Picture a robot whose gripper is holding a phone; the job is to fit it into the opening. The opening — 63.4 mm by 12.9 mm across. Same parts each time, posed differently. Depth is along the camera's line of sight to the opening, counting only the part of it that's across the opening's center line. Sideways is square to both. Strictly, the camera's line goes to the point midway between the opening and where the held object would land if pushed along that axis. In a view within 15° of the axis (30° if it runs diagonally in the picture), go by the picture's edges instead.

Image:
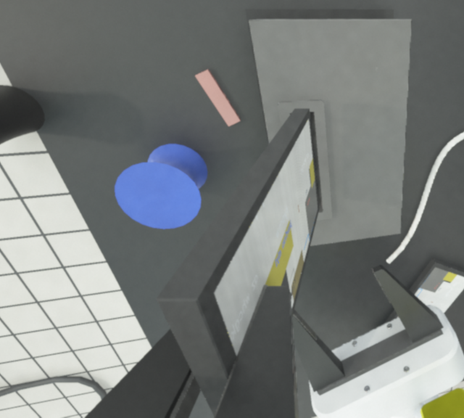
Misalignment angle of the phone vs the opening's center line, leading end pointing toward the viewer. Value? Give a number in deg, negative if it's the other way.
1
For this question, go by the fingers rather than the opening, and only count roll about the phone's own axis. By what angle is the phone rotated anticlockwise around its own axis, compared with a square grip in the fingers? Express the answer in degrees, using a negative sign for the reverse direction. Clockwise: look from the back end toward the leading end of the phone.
0
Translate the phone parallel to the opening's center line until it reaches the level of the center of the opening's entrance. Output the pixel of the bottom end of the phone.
(306, 152)

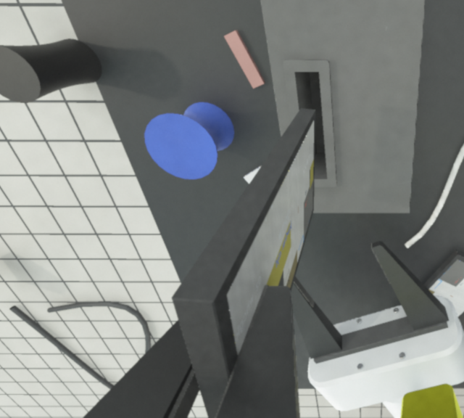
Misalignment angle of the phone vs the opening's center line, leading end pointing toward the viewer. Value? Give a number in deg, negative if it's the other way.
0
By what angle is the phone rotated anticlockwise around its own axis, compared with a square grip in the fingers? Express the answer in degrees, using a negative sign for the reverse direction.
-6
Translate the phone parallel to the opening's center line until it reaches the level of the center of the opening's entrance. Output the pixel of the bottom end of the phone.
(314, 146)

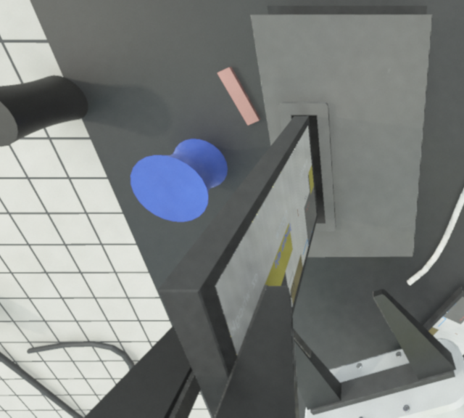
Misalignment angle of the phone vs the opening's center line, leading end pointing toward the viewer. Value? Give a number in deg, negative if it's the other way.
0
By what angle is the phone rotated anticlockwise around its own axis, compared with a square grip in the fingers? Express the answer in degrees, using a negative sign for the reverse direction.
0
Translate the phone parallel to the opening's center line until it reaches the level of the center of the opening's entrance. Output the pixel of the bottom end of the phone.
(307, 169)

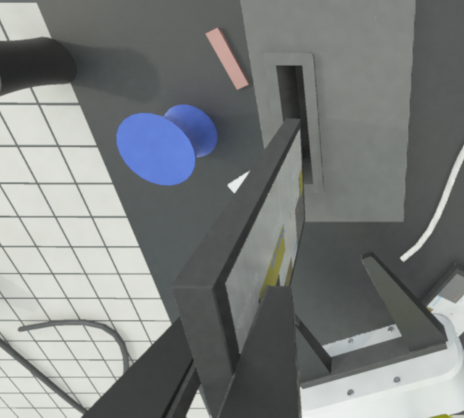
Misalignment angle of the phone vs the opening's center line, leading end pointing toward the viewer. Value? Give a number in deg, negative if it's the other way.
-2
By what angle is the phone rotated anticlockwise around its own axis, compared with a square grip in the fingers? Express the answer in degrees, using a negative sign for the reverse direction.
-3
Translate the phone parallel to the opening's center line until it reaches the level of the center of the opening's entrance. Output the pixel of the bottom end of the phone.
(299, 166)

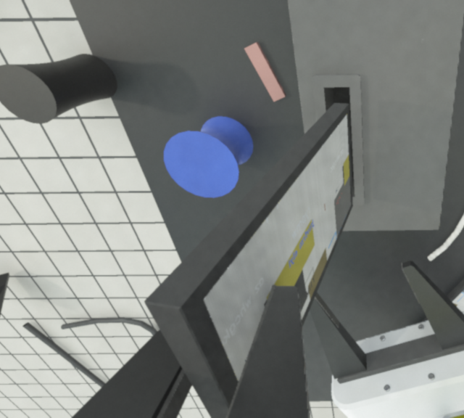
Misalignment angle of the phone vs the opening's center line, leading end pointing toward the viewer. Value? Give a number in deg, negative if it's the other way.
4
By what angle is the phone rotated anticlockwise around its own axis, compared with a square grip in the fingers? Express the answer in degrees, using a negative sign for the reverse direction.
0
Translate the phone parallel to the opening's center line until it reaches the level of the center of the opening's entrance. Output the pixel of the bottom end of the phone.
(346, 150)

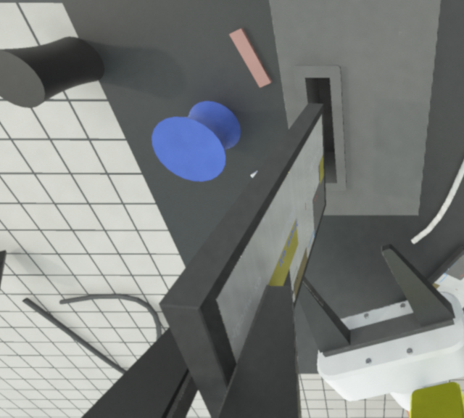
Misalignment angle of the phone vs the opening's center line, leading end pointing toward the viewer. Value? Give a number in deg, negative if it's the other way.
-1
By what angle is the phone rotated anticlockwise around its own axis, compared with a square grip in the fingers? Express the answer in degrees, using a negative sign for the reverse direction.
-3
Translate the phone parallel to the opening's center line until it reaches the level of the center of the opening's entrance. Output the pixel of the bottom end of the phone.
(323, 141)

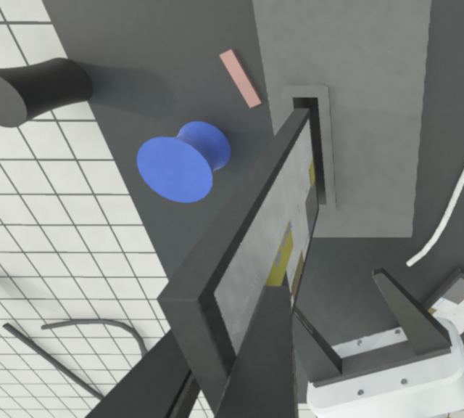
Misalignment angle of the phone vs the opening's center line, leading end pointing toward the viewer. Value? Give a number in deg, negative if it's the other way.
0
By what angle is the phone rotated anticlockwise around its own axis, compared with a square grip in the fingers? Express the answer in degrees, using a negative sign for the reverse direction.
0
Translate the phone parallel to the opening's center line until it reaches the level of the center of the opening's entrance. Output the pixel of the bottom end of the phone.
(311, 155)

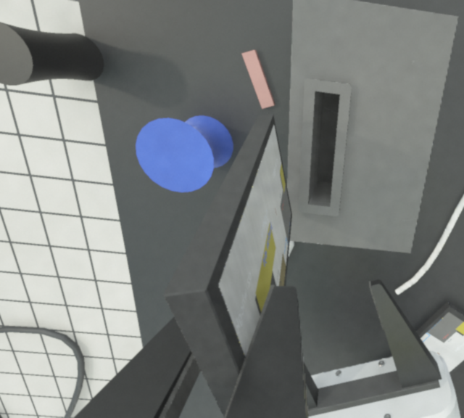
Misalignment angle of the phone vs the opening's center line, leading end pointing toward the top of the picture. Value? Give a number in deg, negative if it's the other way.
7
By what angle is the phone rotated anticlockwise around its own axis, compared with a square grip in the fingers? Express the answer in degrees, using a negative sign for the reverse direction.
2
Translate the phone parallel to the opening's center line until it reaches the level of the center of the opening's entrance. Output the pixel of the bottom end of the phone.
(281, 164)
